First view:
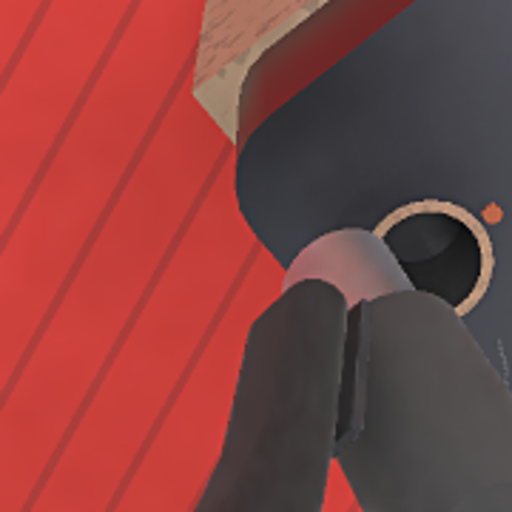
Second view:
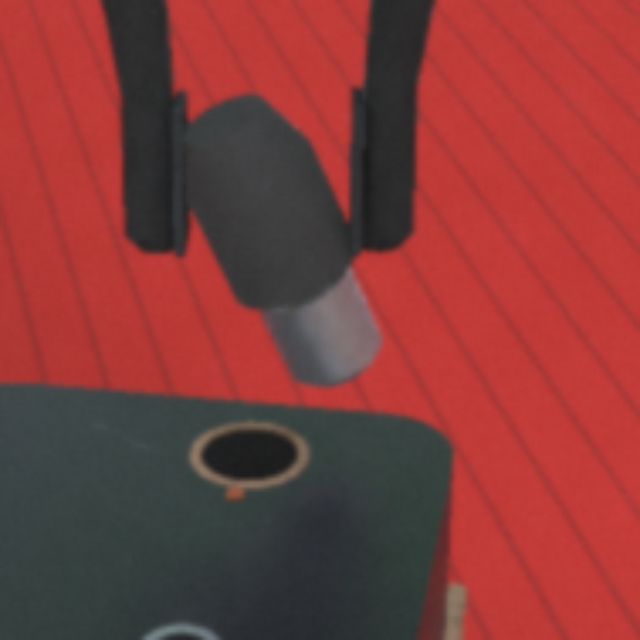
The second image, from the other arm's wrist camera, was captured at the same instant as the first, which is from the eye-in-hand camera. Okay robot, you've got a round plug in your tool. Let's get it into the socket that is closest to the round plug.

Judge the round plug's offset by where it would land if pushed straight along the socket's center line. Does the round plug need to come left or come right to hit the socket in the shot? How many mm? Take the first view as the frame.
Right, 10 mm
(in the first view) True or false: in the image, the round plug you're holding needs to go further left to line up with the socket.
False
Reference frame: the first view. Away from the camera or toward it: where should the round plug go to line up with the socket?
Away from it
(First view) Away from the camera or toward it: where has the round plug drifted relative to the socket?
Toward it
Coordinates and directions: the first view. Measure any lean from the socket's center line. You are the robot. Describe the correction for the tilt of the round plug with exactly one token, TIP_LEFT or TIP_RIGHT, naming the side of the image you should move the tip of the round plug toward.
TIP_RIGHT
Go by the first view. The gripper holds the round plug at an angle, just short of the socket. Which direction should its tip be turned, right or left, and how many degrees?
Right, 14 degrees
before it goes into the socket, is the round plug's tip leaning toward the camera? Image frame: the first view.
yes
